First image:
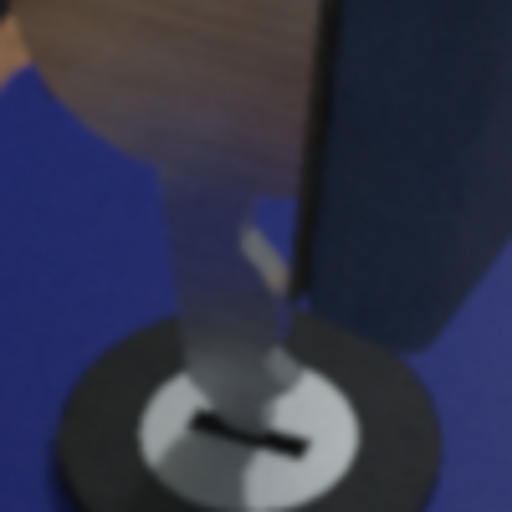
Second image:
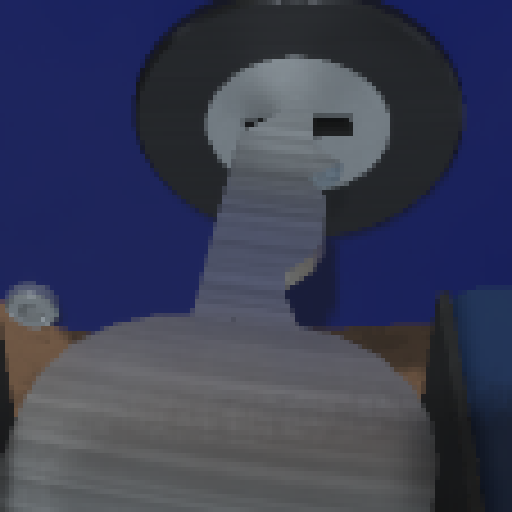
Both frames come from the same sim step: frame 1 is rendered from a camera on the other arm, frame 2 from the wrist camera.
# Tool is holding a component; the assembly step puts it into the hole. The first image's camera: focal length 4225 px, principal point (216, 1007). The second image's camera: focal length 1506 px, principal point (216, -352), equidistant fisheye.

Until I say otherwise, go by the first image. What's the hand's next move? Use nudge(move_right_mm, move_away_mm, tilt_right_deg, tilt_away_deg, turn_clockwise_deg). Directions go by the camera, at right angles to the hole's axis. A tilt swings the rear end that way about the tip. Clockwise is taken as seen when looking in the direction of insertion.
nudge(-0.3, -0.7, 6, -2, -7)
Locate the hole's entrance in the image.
(248, 434)
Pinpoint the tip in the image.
(253, 423)
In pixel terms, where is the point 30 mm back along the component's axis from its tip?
(204, 50)
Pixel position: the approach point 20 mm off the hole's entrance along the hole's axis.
(249, 200)
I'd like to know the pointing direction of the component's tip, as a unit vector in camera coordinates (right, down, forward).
[0.10, 0.63, 0.77]
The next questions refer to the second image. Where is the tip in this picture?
(297, 122)
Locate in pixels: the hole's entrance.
(298, 127)
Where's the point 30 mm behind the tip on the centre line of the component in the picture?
(227, 443)
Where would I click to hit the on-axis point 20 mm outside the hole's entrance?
(288, 327)
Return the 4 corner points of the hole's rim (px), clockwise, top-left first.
(242, 119), (351, 113), (353, 134), (245, 140)
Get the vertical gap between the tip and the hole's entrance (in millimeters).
0.3 mm
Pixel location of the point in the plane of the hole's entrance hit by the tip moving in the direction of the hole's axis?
(297, 119)
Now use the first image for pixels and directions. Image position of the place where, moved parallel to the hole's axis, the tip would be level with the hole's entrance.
(253, 426)
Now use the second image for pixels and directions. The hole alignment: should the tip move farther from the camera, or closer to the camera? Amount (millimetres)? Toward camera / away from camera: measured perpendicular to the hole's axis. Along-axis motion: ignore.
Farther, 0.8 mm
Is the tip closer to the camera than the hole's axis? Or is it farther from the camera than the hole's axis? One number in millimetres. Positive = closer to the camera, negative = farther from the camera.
0.8
